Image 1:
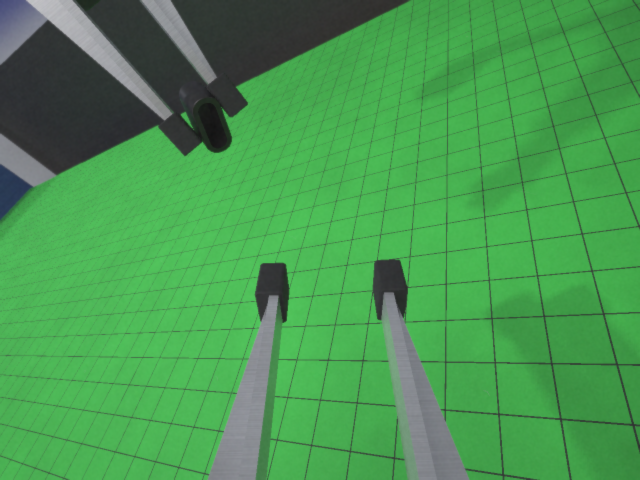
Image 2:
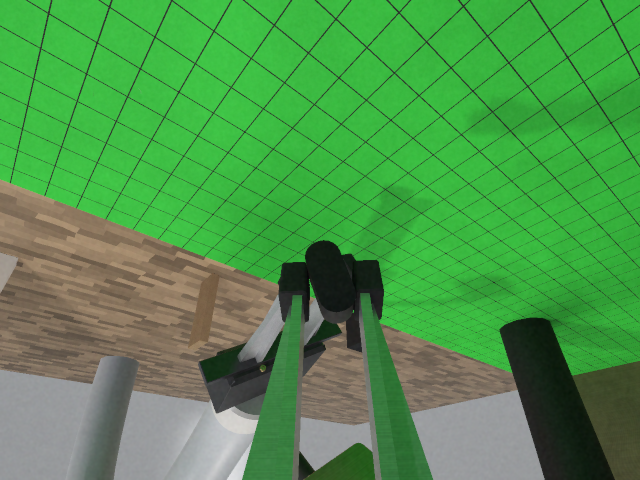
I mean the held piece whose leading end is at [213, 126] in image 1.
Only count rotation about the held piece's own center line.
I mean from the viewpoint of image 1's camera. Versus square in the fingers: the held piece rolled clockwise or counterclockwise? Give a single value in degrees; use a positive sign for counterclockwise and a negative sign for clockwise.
-18
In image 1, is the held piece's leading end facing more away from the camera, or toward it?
Toward
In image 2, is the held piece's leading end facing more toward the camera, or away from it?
Away
